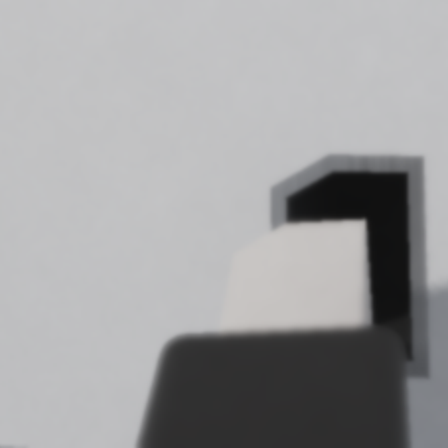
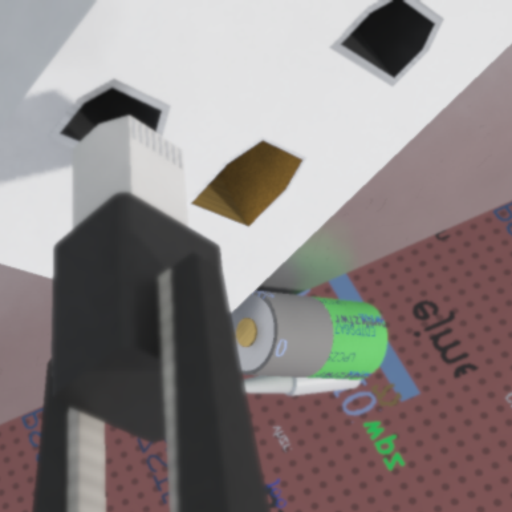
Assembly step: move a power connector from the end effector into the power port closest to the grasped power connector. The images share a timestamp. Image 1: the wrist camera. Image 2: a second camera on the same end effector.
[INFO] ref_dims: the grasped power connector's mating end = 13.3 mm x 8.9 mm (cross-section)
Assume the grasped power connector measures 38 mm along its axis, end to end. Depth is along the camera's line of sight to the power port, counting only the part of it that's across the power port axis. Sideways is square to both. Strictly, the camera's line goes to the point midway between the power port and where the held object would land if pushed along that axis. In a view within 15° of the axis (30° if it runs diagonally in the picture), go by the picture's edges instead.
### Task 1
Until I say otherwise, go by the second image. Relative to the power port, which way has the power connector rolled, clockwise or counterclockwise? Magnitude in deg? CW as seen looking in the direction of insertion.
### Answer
0°
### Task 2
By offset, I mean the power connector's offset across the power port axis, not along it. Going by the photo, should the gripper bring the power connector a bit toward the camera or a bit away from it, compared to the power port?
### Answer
A bit away from the camera, 1.7 mm.
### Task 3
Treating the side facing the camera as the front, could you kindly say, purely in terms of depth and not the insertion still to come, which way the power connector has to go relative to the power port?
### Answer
Toward the back
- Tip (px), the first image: (305, 311)
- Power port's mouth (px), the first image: (348, 264)
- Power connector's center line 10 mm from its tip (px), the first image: (296, 394)
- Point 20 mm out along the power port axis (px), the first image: (264, 349)
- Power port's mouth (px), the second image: (116, 124)
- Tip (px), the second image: (133, 151)
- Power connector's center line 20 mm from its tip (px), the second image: (137, 270)
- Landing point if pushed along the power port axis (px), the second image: (114, 114)
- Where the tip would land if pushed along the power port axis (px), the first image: (333, 282)
